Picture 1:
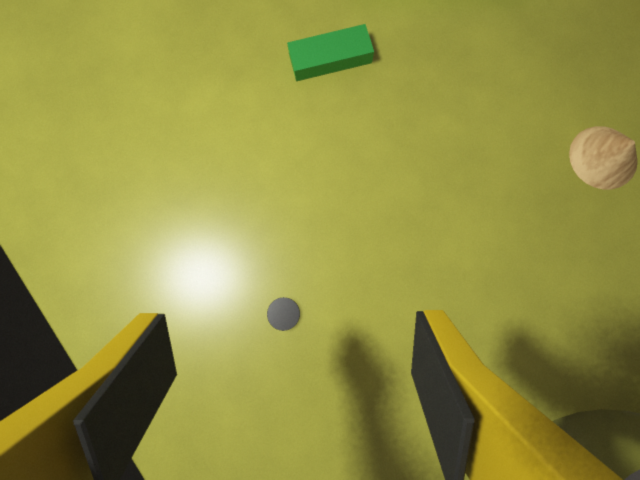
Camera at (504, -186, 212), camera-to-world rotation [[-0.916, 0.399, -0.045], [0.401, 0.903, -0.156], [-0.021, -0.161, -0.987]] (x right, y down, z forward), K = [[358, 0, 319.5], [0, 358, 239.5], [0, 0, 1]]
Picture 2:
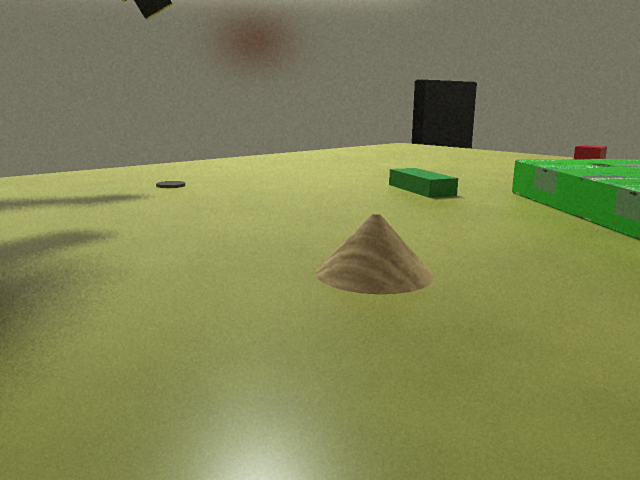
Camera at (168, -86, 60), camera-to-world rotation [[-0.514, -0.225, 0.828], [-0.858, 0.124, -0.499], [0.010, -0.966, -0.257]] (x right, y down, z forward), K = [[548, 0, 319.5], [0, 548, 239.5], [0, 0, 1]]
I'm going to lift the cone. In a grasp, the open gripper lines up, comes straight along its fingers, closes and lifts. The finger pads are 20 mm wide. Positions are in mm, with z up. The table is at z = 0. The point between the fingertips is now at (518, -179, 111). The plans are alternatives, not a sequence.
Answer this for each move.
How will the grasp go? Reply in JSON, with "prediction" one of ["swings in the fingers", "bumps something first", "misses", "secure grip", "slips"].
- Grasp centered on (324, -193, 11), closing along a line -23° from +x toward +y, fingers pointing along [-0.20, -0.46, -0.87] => {"prediction": "slips"}
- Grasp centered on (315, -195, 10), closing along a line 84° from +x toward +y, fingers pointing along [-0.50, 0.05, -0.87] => {"prediction": "slips"}
